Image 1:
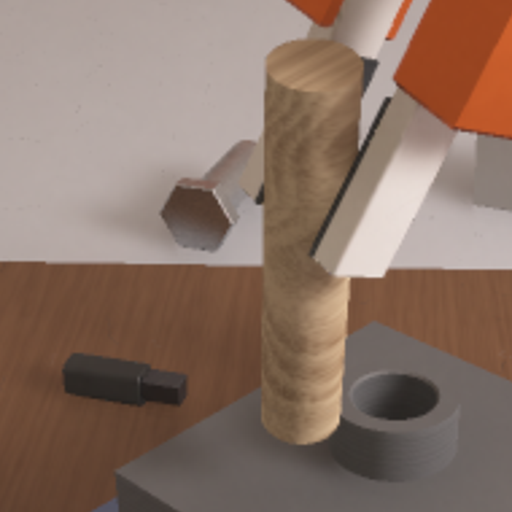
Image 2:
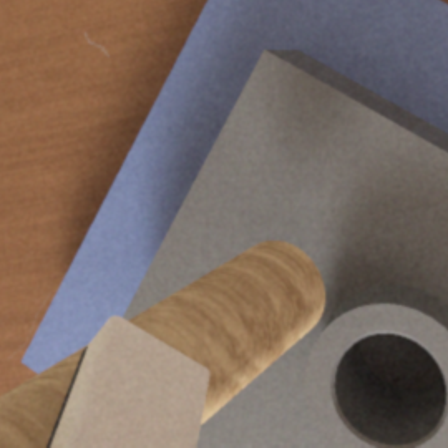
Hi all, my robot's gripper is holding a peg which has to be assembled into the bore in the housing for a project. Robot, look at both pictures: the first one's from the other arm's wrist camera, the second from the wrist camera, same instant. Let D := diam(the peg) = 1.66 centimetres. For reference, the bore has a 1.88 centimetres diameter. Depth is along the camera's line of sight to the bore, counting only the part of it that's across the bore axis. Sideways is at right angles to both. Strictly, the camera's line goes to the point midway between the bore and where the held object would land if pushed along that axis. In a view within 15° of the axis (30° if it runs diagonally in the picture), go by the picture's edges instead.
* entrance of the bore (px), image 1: [394, 394]
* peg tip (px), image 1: [300, 414]
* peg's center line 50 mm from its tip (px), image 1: [307, 231]
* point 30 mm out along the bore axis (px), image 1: [398, 274]
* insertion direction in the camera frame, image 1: [0.02, 0.88, 0.47]
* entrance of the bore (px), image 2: [389, 390]
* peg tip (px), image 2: [279, 288]
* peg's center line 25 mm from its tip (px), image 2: [203, 343]
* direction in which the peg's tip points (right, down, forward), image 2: [0.46, -0.09, 0.88]
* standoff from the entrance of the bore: 4.0 mm
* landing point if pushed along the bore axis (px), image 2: [285, 283]
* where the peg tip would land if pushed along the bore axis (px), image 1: [300, 429]
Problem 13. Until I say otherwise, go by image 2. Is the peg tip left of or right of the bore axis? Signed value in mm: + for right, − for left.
-23.9
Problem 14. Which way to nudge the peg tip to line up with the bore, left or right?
right
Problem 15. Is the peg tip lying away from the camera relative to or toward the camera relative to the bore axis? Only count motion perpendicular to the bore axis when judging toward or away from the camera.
toward
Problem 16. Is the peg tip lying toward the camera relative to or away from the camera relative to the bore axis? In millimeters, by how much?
toward, 5.7 mm
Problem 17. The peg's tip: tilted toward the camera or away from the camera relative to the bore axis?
toward
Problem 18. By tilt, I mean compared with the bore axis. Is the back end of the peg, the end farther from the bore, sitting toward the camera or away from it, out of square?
Away from it
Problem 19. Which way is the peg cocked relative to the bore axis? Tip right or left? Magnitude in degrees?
right, 8 degrees
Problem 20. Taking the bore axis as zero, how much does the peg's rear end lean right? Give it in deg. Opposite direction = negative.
-8
